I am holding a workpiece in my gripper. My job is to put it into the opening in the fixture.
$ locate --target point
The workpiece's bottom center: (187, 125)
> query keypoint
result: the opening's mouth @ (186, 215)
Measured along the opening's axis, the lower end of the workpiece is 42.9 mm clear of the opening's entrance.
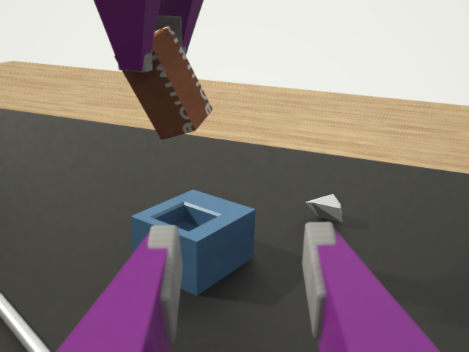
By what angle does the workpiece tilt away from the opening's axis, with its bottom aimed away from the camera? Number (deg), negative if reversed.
4

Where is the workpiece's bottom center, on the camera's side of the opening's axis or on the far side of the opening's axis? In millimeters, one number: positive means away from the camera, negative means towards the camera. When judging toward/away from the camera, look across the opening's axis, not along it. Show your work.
Bottom at (187, 125), opening at (186, 215)
Gap along the axis ≈ 42.9 mm
Pushed straight in, it lands at (187, 214)
Its miss has a component of 0.7 px away from the camera
Scale that way ≈ 0.9 px/mm
Offset = 0.7 / 0.9 = 0.8 mm
Final answer: 0.8

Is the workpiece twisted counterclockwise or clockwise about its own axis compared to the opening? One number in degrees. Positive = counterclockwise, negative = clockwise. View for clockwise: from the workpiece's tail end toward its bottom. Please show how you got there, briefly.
Across its bottom, its midline runs from (171, 129) to (203, 120)
Matched to the opening, that would run from (173, 127) to (201, 122)
So it's rolled about 13° counterclockwise
Final answer: 13

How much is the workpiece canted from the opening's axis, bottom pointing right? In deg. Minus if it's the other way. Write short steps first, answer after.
Bottom at (187, 125)
30 mm back along its center line: (154, 63)
If it were straight, that would be at (187, 55)
The difference has a component of 32.9 px left
At about 2.43 px/mm, that's 32.9 / 2.43 = 13.5 mm
Its tail end leans asin(13.5 / 30) = 27° that way, so its bottom points right
Final answer: 27

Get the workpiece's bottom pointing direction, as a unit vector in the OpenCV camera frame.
[0.42, 0.81, 0.41]

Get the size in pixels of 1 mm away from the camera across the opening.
0.9

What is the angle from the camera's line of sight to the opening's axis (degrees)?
65°
